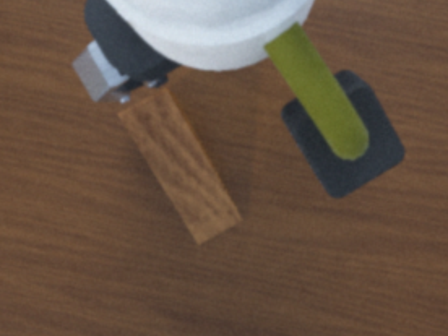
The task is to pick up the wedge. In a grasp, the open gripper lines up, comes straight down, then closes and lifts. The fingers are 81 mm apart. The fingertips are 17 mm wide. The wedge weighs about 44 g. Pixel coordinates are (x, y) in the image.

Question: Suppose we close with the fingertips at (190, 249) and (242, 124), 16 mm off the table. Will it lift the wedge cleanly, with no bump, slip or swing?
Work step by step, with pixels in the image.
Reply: Way in: clear.
The fingers overlap it by 6 mm from their tips.
They meet a corner or a slope.
That's too steep for friction to hold.
Answer: No
